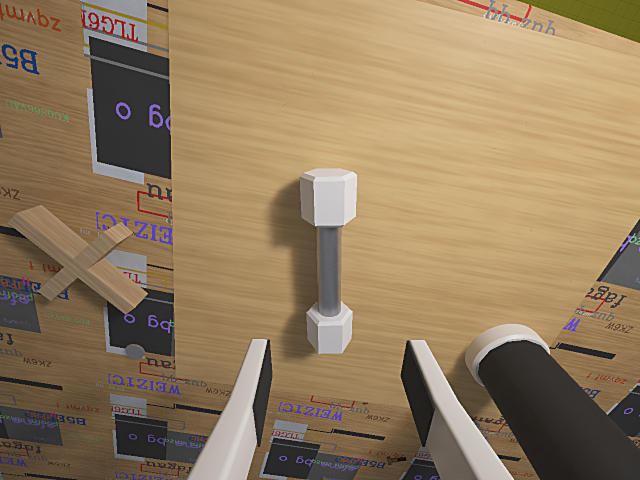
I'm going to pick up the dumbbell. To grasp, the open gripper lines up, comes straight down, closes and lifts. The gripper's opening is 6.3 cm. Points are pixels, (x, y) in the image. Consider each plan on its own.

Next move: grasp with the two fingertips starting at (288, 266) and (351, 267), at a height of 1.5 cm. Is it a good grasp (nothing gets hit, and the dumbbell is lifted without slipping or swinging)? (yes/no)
yes

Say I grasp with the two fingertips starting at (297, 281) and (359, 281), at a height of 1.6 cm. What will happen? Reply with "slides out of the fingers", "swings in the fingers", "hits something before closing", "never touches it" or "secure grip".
secure grip
